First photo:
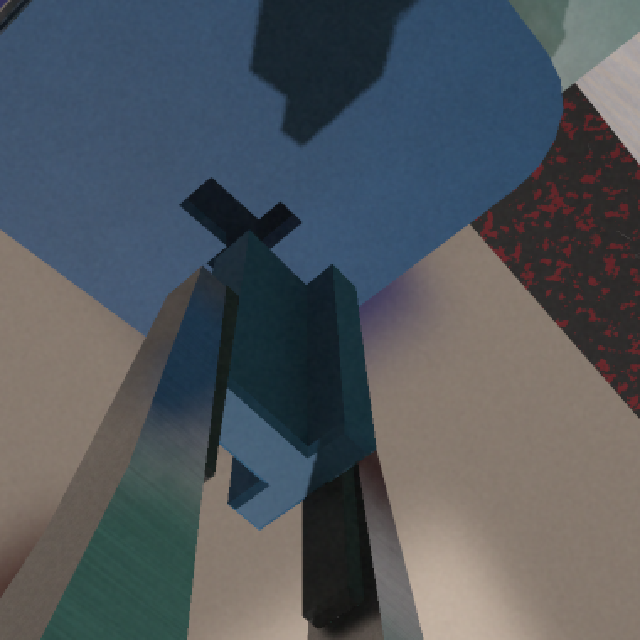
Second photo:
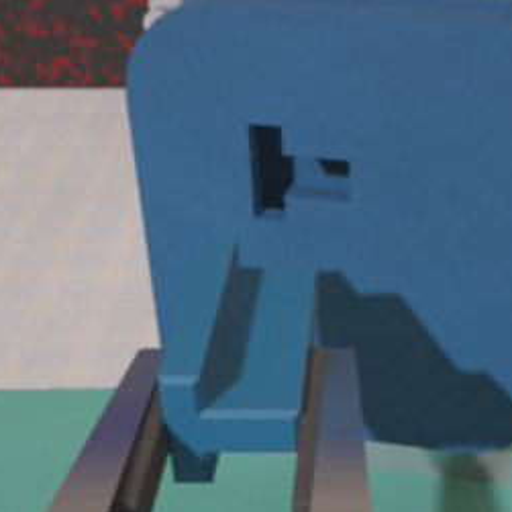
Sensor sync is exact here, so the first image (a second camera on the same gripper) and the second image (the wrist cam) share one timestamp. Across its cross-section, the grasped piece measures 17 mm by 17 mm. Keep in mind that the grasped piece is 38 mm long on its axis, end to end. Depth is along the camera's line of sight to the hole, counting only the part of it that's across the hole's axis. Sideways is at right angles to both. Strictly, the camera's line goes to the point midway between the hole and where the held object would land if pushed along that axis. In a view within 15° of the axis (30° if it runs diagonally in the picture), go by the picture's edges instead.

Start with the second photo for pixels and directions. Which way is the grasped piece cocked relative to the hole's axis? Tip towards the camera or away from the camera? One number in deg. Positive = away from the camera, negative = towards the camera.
6

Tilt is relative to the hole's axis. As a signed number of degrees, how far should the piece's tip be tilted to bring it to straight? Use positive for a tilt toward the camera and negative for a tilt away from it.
+6°

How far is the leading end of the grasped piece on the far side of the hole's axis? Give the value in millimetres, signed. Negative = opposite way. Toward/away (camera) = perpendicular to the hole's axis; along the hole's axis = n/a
5.8

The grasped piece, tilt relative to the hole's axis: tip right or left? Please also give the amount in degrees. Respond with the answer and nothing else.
left, 9 degrees

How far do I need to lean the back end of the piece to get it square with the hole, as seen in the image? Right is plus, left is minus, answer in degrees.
-9°

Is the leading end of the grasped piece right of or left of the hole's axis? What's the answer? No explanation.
right

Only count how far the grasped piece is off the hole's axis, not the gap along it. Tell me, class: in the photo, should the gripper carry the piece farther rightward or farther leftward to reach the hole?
It should carry it farther leftward.
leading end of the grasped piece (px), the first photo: [273, 281]
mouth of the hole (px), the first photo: [231, 222]
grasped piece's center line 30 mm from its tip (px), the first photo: [264, 403]
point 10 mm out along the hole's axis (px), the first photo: [234, 253]
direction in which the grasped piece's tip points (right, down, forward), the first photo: [0.05, -0.43, 0.90]
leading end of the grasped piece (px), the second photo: [263, 284]
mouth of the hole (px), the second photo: [300, 177]
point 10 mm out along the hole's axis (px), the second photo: [285, 201]
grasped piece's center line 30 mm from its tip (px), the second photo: [240, 397]
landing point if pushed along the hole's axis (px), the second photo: [304, 213]
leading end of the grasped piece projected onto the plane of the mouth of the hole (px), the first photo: [258, 196]
